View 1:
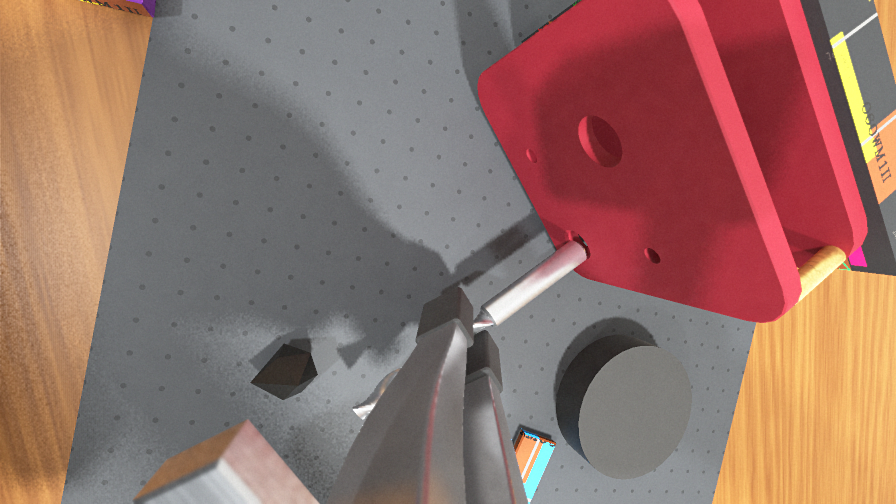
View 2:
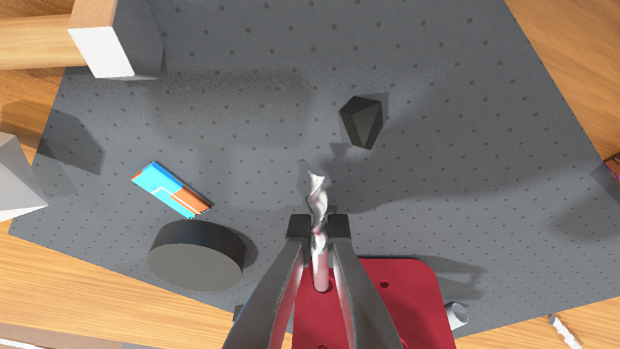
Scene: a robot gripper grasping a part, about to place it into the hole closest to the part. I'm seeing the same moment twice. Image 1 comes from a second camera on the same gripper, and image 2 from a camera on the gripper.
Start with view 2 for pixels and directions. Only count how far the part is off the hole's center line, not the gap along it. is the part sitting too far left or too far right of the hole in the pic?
too far left
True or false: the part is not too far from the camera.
True
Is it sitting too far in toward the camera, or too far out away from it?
Too far in toward the camera
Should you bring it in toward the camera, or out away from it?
Out away from it
